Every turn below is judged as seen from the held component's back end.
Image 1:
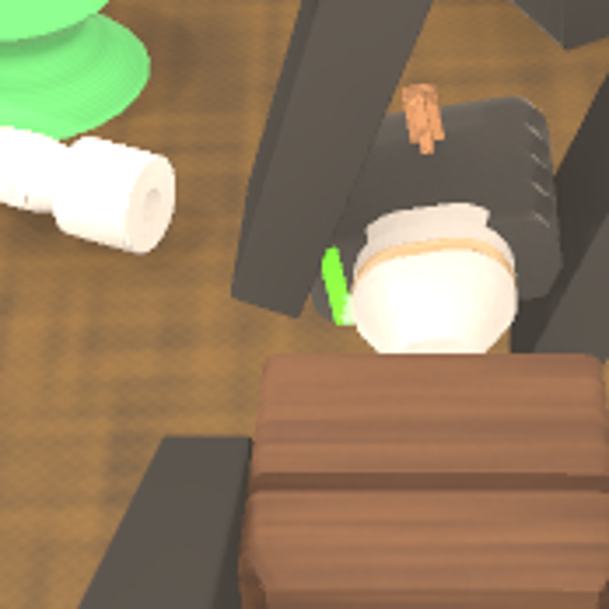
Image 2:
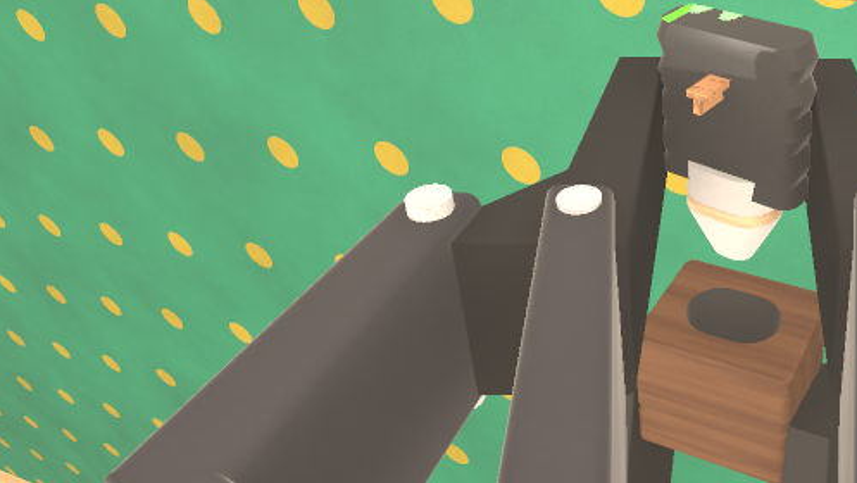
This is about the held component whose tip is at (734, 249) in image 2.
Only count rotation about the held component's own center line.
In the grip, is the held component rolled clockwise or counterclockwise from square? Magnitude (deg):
Clockwise, 32°
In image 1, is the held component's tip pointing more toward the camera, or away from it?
Toward
